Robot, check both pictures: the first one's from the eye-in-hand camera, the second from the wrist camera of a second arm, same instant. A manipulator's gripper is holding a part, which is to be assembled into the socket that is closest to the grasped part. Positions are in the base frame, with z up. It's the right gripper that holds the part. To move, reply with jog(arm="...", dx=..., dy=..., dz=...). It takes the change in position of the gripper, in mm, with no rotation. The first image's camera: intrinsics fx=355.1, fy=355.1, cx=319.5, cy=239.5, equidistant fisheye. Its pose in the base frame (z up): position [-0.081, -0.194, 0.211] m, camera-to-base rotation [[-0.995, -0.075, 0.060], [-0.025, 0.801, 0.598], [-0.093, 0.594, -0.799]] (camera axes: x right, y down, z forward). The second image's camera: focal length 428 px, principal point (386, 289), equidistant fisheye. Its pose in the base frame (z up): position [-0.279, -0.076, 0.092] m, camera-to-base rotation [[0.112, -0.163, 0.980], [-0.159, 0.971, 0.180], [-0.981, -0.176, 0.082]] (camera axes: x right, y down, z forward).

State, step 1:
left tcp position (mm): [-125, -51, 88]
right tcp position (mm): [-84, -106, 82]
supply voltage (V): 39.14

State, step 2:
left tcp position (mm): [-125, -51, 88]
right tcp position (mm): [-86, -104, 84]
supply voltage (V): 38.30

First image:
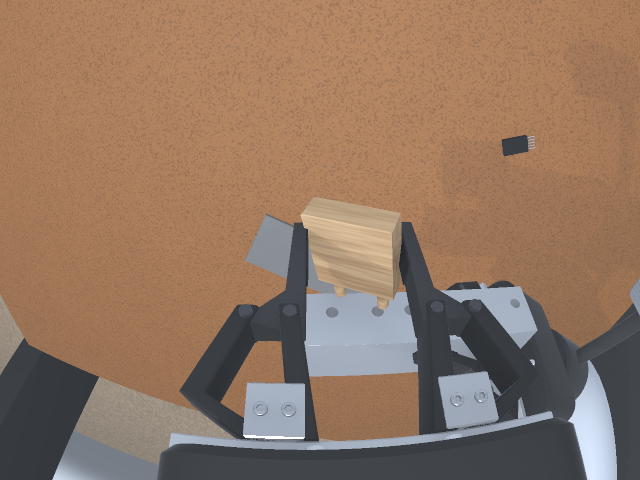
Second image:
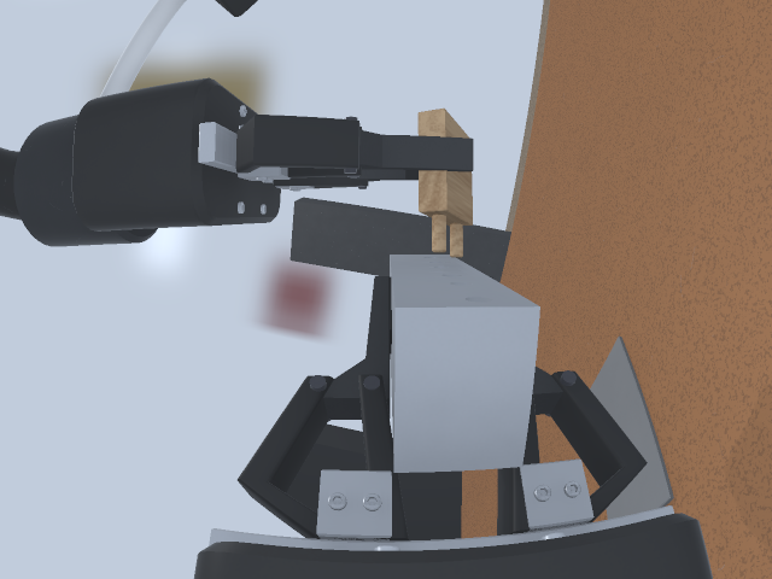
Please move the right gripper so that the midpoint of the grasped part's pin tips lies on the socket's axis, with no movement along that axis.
jog(arm="right", dx=3, dy=1, dz=6)
